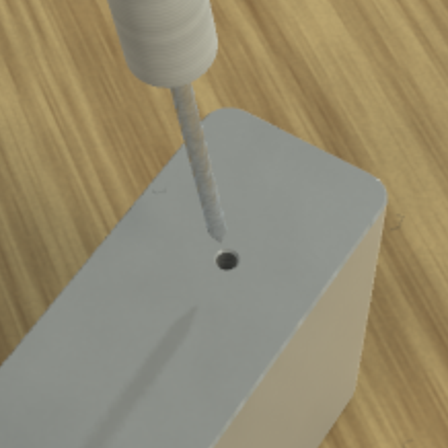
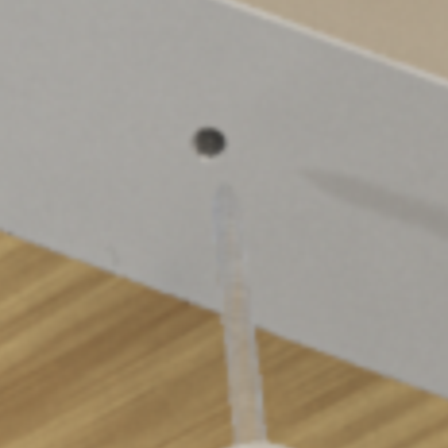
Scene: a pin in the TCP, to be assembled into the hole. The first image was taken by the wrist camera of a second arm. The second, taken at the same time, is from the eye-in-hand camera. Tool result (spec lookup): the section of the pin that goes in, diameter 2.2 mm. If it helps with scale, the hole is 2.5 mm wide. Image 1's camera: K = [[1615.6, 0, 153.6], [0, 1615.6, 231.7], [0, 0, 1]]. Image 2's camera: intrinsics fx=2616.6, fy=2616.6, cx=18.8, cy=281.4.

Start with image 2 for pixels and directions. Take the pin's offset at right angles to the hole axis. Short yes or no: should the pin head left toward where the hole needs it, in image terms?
Yes
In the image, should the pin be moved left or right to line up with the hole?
Left
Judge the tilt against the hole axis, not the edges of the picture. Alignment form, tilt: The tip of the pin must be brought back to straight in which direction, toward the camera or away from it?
The tip must be brought back 3° away from the camera.
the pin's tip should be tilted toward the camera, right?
no
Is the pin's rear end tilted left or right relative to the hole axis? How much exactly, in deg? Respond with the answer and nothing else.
10° right
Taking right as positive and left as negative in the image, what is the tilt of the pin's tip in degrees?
-10°
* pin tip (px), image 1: (220, 241)
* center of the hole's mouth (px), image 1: (226, 259)
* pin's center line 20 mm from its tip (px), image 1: (198, 157)
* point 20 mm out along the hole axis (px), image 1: (229, 157)
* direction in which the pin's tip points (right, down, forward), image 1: [0.15, 0.44, 0.89]
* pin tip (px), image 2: (223, 182)
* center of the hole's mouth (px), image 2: (209, 144)
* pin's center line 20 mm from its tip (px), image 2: (238, 321)
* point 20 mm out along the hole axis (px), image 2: (177, 253)
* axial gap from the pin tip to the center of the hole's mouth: 6.3 mm
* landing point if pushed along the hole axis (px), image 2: (232, 150)
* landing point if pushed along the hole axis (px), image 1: (219, 271)
